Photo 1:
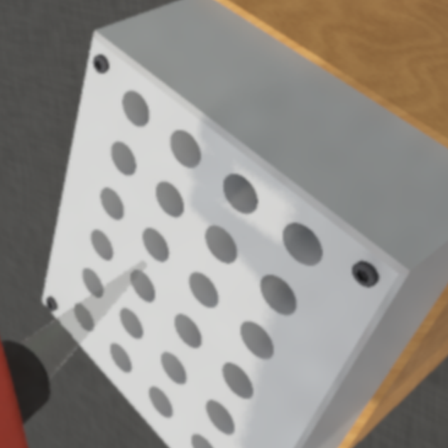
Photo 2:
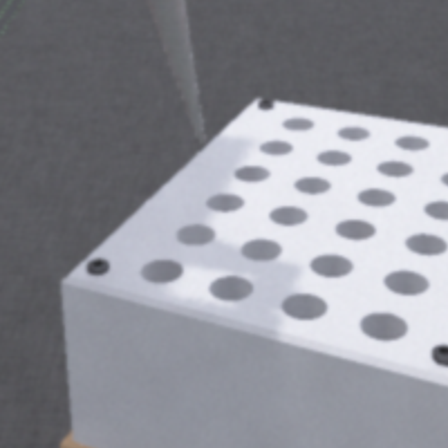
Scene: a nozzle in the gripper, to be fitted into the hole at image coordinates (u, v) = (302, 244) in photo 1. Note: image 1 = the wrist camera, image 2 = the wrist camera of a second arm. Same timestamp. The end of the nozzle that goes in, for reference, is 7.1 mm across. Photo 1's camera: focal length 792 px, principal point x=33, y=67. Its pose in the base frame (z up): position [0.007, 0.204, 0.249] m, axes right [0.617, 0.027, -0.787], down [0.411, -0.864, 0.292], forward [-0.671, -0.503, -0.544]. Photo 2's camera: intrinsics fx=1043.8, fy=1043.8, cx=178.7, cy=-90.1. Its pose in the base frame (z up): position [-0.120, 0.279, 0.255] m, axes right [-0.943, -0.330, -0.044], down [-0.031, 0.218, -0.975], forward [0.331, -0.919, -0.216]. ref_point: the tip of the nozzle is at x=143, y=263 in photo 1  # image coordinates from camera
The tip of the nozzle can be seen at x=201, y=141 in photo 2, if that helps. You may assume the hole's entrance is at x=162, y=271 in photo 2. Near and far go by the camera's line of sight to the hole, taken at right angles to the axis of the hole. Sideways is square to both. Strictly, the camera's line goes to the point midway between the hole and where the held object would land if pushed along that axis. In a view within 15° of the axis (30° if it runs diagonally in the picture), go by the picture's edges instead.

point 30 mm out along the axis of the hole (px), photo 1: x=195, y=317
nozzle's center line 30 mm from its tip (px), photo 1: x=31, y=364
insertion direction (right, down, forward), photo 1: [0.79, -0.29, 0.54]
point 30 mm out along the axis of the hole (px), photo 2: x=155, y=134
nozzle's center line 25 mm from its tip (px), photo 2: x=170, y=18
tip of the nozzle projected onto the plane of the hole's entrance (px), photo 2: x=207, y=291
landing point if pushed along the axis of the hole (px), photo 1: x=258, y=195
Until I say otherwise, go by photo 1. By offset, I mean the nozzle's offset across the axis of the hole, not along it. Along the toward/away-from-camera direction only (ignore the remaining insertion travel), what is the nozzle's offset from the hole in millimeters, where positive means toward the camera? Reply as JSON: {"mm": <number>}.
{"mm": -2.0}
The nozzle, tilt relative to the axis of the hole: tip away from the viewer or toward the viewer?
away
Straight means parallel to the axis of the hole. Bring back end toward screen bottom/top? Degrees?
Toward screen top, 8°
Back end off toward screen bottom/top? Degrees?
Toward screen bottom, 8°
